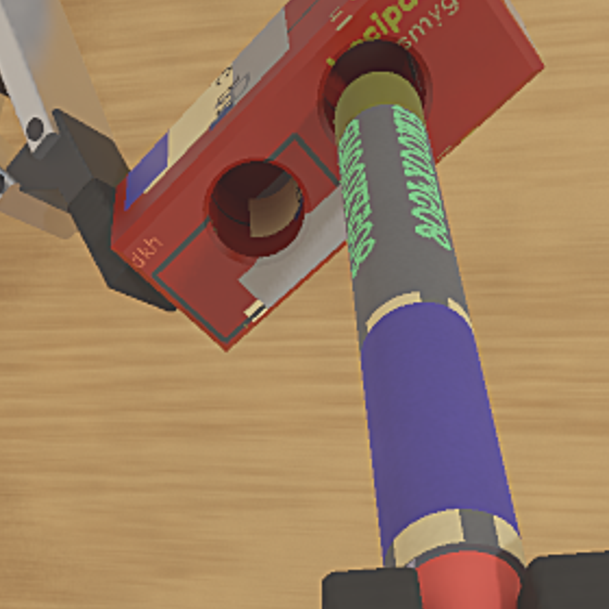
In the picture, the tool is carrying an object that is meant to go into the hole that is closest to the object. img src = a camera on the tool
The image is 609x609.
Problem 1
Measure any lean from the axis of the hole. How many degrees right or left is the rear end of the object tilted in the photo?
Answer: 2° left.
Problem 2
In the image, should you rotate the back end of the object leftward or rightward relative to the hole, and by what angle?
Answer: Rightward, 2°
